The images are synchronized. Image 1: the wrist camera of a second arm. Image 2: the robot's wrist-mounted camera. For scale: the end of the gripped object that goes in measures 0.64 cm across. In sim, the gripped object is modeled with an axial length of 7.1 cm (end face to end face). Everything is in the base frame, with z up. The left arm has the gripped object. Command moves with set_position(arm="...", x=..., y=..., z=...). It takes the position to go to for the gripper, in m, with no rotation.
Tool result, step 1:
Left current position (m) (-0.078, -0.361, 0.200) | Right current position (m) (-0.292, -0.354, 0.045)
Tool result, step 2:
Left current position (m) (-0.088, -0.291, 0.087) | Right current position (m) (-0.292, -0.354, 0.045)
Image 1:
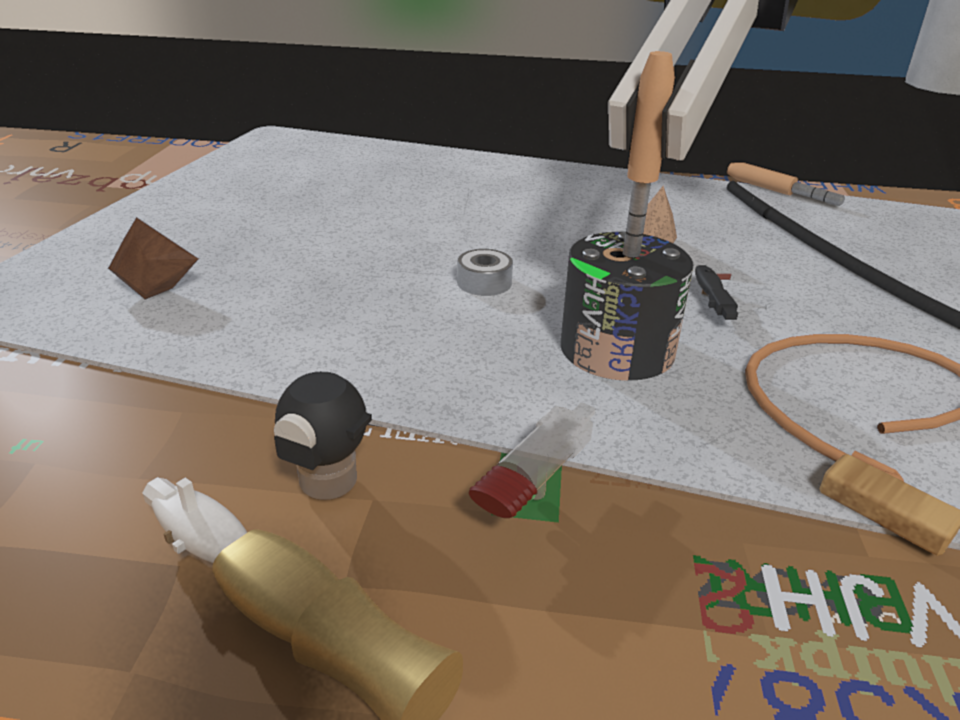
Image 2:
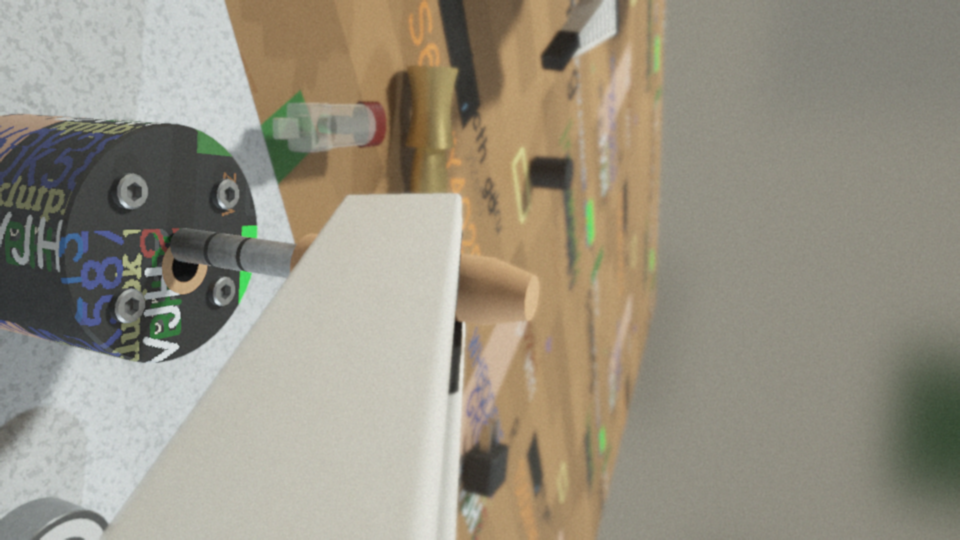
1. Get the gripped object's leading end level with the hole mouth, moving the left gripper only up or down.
set_position(arm="left", x=-0.088, y=-0.291, z=0.087)
